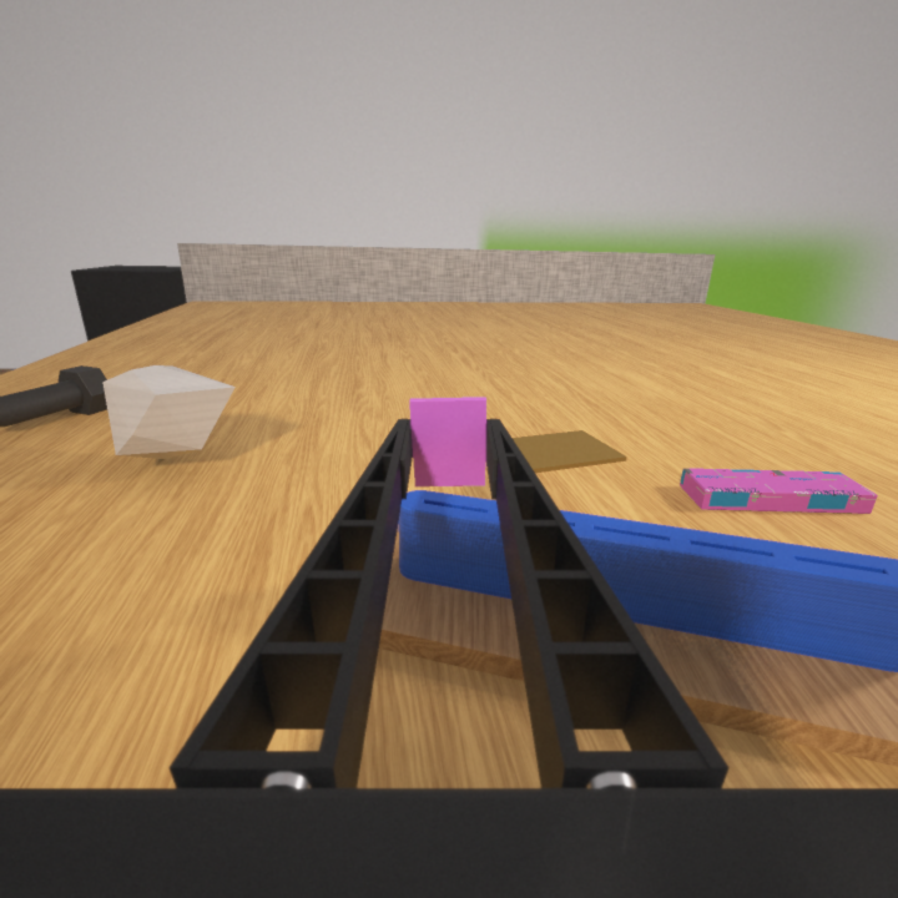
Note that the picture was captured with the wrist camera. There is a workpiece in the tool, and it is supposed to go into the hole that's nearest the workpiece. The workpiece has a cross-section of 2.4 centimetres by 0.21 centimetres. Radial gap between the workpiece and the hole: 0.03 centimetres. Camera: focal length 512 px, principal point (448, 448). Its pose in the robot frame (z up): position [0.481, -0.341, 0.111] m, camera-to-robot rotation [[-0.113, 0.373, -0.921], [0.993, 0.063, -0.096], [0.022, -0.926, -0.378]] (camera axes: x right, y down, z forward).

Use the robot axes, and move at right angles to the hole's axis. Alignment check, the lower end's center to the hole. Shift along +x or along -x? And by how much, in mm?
-x, 8.7 mm
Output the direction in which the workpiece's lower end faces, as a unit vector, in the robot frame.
[-0.12, 0.03, -0.99]
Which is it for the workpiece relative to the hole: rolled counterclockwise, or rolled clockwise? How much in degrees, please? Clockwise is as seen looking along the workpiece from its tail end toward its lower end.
counterclockwise, 15°
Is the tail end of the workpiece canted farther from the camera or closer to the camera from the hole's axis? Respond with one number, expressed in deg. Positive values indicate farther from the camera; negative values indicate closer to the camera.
-7
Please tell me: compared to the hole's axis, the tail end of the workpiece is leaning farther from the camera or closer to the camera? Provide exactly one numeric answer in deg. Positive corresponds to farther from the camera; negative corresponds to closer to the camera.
-7
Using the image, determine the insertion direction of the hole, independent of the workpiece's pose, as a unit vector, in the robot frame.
[0.00, 0.00, -1.00]
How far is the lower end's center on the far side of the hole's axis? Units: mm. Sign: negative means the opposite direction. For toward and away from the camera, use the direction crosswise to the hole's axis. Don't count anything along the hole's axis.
-8.6
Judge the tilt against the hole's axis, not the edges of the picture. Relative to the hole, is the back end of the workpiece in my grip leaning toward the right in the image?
No
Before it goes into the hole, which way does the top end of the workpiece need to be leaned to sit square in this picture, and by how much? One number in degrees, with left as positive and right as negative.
-2°
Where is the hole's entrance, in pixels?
(454, 505)
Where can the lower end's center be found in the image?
(450, 485)
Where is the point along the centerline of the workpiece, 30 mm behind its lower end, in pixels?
(448, 404)
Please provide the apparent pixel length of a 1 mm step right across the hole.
2.7
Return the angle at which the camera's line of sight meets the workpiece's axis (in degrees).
57°
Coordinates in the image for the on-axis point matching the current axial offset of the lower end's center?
(455, 474)
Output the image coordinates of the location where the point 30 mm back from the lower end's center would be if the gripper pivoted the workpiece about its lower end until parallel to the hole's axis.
(452, 401)
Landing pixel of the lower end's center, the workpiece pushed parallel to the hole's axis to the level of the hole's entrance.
(449, 517)
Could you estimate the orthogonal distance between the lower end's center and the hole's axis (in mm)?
8.8 mm
